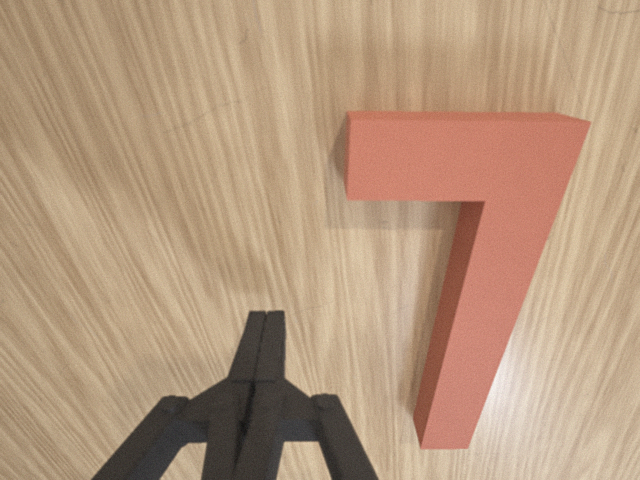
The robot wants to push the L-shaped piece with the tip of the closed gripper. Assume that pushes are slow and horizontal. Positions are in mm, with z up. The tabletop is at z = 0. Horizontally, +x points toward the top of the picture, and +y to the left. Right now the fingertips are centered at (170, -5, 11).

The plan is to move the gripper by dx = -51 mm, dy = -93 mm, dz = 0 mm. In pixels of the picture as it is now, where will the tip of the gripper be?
(480, 406)

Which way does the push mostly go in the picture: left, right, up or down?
right

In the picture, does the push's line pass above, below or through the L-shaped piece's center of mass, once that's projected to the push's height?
Below it

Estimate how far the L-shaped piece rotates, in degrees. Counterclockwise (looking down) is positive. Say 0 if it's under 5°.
19
